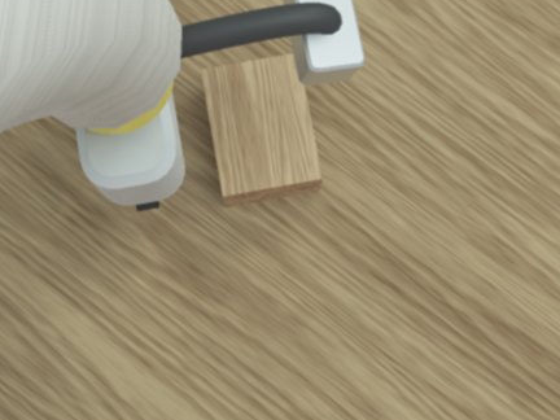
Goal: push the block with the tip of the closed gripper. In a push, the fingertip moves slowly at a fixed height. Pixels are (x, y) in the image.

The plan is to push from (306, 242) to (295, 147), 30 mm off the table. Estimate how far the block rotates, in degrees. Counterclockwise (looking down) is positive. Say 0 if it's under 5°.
12
